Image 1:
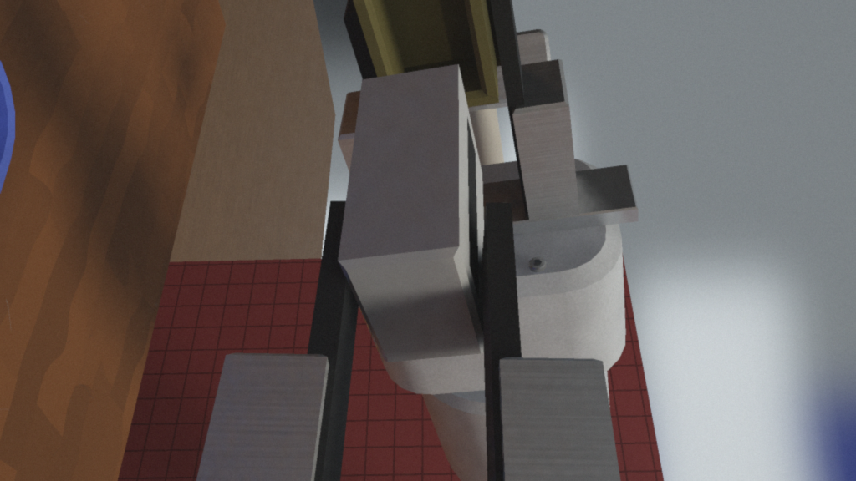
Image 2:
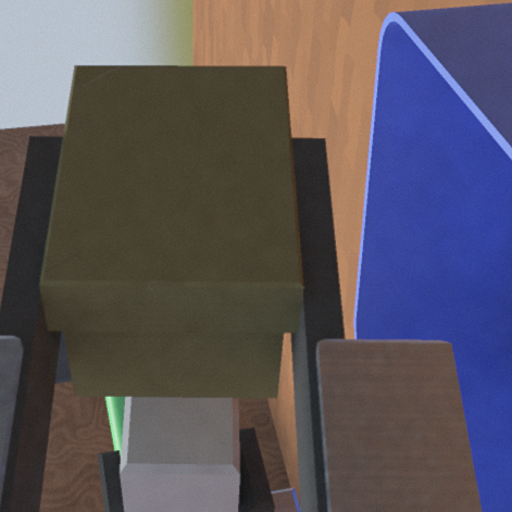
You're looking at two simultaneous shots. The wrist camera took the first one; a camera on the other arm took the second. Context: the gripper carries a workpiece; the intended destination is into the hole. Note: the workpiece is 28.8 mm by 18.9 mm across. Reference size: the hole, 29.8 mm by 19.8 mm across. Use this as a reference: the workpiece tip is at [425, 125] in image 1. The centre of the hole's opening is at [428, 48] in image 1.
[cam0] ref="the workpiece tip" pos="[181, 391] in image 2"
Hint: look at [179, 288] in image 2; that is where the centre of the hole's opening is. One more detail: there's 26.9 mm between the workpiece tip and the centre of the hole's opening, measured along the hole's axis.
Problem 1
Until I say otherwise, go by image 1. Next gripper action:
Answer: It's lined up and straight, so slide it straight in.
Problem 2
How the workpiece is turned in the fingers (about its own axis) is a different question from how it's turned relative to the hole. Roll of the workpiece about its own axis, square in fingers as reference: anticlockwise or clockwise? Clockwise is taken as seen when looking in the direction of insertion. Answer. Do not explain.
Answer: Anticlockwise
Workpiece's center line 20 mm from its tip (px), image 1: [422, 194]
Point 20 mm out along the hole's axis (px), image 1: [426, 103]
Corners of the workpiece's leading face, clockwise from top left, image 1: [369, 80], [453, 66], [476, 166], [401, 177]
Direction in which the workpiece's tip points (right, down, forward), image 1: [0.02, -0.75, 0.66]
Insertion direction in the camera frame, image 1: [0.02, -0.75, 0.66]
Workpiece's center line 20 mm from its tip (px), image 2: [183, 452]
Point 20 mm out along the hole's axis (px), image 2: [181, 366]
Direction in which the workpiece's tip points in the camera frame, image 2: [-0.01, -0.69, -0.72]
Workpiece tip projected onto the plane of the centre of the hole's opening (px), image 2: [179, 290]
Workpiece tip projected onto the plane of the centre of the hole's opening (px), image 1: [428, 49]
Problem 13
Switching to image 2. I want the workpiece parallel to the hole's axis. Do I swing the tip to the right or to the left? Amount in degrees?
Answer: 0 degrees
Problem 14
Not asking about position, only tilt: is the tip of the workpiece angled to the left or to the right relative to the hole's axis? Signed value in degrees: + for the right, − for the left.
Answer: 0
